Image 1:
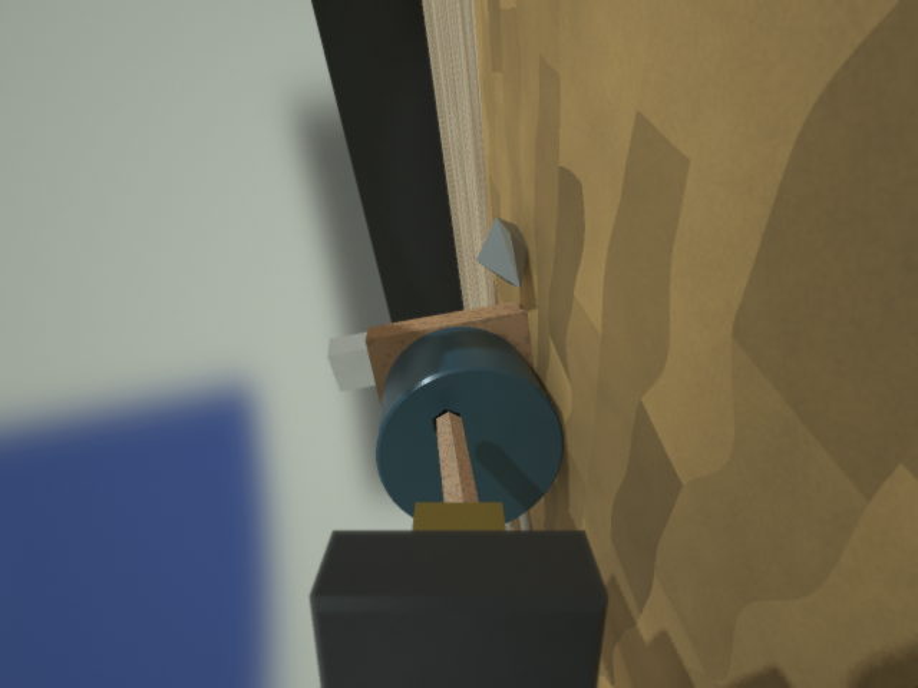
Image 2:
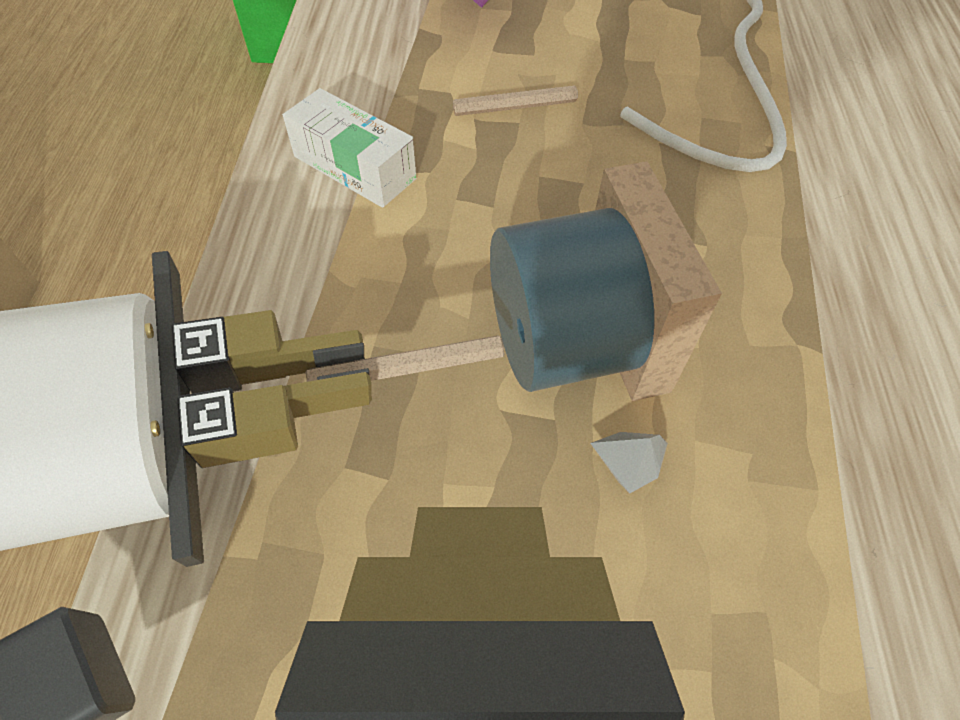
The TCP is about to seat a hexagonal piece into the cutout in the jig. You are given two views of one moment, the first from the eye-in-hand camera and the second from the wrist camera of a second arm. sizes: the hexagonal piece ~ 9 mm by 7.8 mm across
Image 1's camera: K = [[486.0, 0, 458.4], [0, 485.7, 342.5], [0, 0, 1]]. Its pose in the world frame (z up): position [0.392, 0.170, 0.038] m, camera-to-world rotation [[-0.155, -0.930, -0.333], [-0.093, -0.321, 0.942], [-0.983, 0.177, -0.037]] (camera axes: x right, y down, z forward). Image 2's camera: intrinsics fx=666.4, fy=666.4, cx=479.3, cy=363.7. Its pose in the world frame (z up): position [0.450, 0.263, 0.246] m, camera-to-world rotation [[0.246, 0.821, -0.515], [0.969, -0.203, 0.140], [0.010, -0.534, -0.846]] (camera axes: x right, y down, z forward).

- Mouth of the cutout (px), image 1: [447, 423]
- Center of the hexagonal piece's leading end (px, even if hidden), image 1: [448, 423]
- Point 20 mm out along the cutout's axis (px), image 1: [452, 456]
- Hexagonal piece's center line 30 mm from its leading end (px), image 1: [457, 481]
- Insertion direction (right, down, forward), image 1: [-0.09, -0.32, 0.94]
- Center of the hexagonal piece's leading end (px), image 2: [502, 345]
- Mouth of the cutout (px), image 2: [520, 330]
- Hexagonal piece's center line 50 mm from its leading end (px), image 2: [368, 369]
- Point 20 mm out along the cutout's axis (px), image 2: [469, 340]
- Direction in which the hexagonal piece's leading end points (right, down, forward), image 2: [0.98, -0.18, 0.12]
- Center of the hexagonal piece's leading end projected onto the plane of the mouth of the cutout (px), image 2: [524, 341]
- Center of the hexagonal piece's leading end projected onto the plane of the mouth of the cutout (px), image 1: [446, 411]
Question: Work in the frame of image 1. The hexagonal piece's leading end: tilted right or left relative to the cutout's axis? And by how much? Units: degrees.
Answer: 0°
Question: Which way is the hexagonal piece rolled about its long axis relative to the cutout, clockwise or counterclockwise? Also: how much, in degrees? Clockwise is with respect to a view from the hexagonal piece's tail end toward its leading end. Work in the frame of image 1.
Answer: Clockwise, 9°
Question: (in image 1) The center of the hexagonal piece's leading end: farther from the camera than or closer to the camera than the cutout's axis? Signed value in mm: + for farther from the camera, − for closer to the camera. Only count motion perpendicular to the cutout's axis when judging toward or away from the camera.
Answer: -5
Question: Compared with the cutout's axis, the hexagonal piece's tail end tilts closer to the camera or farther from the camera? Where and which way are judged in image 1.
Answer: Farther
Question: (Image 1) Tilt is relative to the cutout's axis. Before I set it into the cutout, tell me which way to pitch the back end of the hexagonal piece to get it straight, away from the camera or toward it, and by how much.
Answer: Toward the camera by 2°
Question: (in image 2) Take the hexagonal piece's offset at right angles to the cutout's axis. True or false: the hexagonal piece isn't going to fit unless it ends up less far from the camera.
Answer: False
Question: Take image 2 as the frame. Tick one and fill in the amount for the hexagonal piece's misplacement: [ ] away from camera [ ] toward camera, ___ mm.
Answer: Toward camera, 2 mm
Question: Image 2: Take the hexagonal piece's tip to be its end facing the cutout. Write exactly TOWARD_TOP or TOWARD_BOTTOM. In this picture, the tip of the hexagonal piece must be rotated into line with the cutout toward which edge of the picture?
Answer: TOWARD_TOP
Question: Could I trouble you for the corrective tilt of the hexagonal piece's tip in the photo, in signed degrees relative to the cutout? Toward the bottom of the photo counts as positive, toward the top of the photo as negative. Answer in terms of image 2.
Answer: -2°
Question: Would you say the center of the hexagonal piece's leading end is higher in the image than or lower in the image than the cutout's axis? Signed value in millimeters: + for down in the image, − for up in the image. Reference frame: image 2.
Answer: 4
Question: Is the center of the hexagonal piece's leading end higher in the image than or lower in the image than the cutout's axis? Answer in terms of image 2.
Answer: Lower
